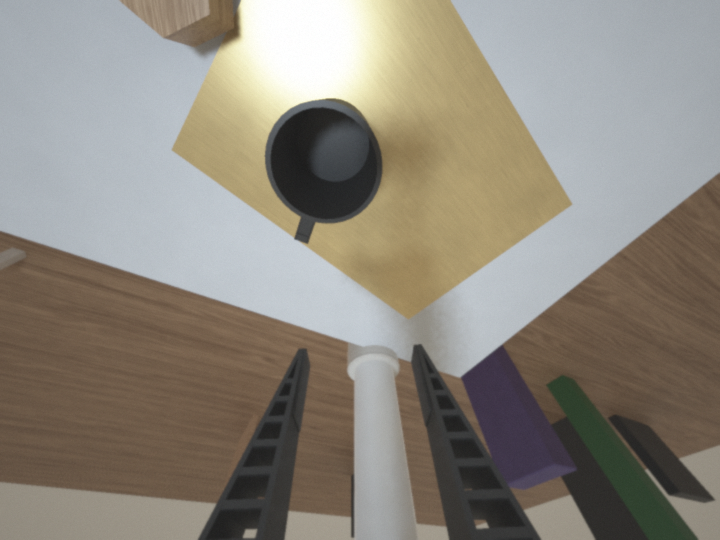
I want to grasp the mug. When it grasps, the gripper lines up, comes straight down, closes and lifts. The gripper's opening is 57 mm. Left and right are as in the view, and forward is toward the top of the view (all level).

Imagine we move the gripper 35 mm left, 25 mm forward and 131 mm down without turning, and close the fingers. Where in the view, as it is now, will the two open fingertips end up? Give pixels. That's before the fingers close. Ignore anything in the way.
(287, 218) and (349, 217)

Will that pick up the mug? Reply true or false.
true

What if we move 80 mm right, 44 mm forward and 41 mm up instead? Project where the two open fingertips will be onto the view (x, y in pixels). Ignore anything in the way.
(522, 375) and (695, 368)

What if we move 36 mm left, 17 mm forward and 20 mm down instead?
(248, 309) and (347, 306)

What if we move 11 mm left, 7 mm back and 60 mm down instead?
(306, 295) and (381, 292)

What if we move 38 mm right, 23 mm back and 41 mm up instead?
(382, 460) and (503, 455)
